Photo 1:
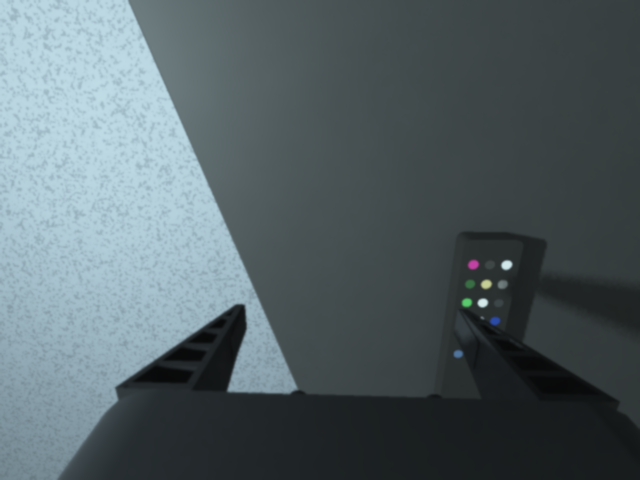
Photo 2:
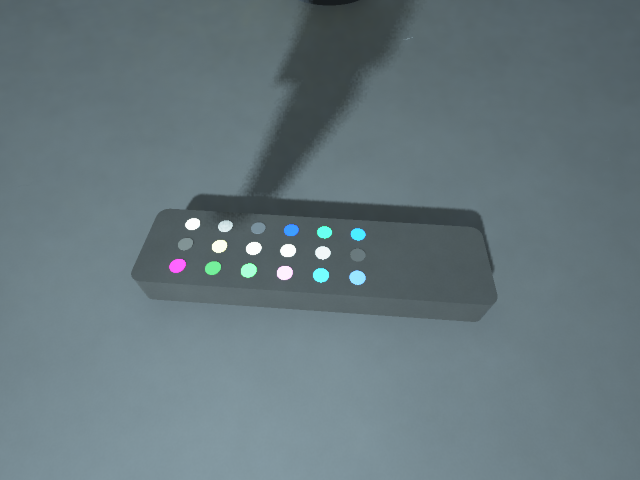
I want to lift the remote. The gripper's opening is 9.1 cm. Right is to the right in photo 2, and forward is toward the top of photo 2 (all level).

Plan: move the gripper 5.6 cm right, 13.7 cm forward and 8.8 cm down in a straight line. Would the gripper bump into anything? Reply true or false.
false
